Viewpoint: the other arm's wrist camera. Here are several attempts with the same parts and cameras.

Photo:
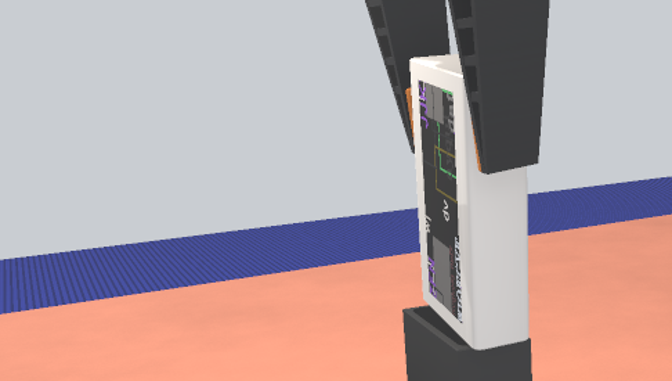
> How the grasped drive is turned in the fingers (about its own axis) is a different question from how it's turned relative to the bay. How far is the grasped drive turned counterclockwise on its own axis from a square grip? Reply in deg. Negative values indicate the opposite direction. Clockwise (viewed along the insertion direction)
0
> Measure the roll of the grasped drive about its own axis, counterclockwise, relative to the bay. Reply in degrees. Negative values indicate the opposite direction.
0
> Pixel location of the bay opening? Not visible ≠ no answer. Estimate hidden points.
[462, 322]
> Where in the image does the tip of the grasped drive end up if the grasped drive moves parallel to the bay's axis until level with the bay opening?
[473, 327]
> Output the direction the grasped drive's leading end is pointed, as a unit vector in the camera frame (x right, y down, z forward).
[0.03, 0.94, 0.35]
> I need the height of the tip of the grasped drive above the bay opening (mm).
3.0 mm

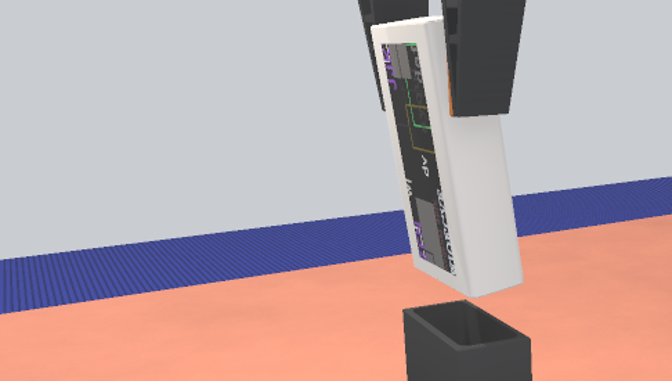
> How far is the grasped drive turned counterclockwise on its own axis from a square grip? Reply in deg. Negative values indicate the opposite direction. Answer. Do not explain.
0
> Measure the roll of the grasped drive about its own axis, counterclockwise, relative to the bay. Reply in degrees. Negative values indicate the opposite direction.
+3
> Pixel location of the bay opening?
[462, 322]
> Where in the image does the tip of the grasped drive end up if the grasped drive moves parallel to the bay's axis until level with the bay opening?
[468, 324]
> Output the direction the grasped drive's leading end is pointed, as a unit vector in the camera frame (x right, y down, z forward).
[0.15, 0.94, 0.30]
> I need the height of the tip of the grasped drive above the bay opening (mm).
15.3 mm

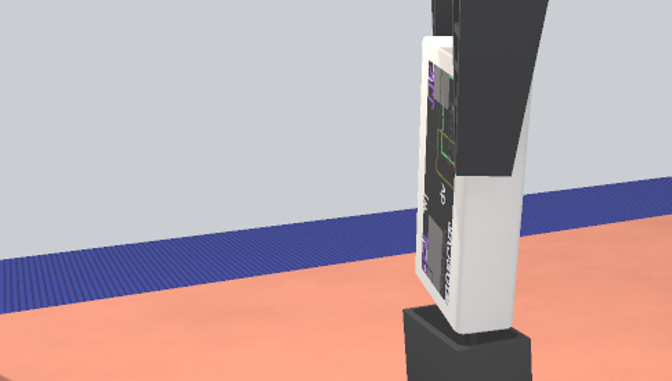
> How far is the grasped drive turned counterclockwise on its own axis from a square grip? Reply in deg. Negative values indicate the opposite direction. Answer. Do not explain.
+12
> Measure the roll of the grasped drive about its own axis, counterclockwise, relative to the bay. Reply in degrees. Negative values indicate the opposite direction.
-3
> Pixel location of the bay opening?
[462, 322]
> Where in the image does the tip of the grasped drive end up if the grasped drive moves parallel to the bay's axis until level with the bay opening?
[462, 322]
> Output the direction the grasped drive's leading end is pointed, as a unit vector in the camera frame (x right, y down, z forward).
[-0.06, 0.91, 0.41]
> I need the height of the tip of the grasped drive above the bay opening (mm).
7.5 mm

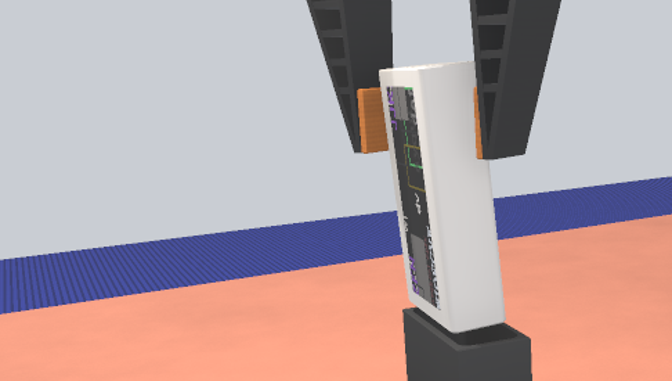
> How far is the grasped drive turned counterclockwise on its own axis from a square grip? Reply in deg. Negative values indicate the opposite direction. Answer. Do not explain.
-27
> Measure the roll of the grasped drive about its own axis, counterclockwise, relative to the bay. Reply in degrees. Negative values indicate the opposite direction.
-1
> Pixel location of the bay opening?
[462, 322]
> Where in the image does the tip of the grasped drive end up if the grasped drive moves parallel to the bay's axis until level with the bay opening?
[455, 318]
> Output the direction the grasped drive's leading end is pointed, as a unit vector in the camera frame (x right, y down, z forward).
[0.11, 0.96, 0.24]
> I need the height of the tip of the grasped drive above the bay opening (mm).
2.6 mm

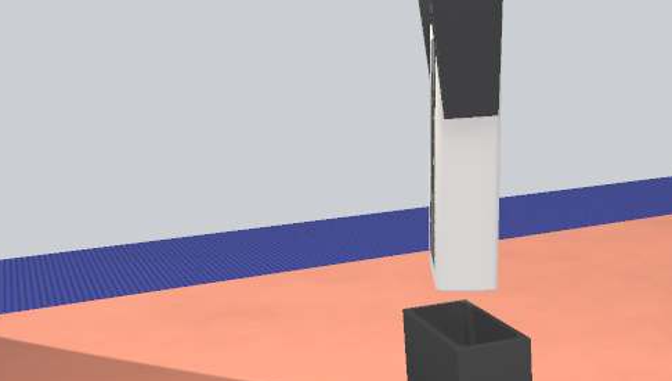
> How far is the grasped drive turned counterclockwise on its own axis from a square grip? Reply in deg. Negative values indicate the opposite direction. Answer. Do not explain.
0
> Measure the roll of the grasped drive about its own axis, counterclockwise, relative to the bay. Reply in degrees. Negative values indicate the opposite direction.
-17
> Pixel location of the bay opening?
[462, 322]
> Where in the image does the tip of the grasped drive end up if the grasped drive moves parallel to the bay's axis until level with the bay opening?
[463, 321]
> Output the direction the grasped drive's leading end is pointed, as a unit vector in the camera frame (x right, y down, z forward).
[-0.01, 0.98, 0.20]
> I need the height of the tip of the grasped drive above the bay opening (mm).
14.5 mm

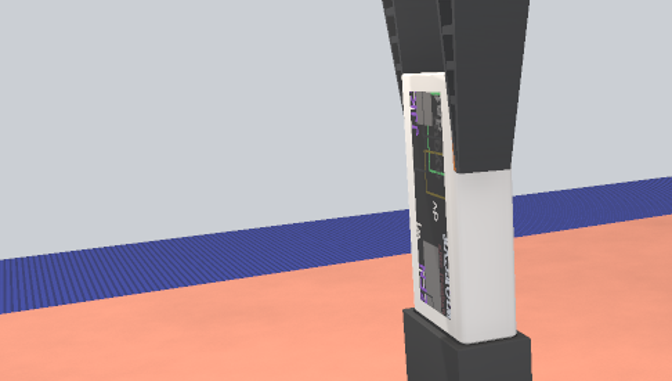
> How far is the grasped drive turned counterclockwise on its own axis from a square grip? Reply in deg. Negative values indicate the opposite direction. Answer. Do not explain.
+6
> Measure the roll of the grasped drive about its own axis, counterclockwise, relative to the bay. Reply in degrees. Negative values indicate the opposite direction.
0
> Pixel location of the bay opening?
[462, 322]
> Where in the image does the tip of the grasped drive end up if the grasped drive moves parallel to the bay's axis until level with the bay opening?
[462, 322]
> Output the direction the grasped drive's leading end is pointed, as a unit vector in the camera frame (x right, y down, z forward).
[0.04, 0.97, 0.22]
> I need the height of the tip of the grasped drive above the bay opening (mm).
0.2 mm

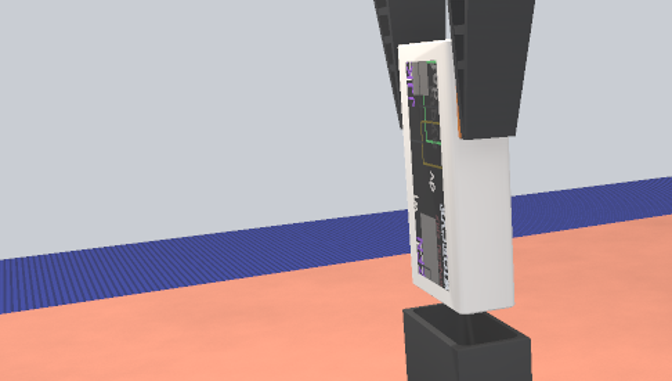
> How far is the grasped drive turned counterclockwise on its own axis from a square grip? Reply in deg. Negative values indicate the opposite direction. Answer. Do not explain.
0
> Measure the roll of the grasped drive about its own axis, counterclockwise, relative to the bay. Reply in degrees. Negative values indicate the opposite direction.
0
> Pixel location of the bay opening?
[462, 322]
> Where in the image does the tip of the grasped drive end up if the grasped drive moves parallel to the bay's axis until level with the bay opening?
[462, 322]
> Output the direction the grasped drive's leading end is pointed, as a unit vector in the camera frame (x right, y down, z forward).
[0.04, 0.97, 0.22]
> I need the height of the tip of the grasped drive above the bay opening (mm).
8.7 mm

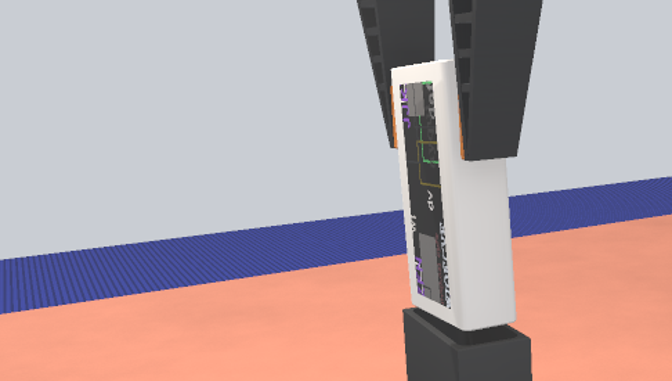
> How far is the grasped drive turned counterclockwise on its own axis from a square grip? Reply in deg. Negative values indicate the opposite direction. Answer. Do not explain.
-3
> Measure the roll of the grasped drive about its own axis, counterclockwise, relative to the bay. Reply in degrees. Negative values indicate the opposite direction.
+2
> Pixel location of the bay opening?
[462, 322]
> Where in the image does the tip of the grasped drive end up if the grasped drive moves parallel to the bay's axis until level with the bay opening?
[461, 321]
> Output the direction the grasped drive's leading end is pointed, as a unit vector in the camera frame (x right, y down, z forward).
[0.07, 0.98, 0.19]
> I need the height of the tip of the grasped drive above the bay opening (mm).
3.0 mm
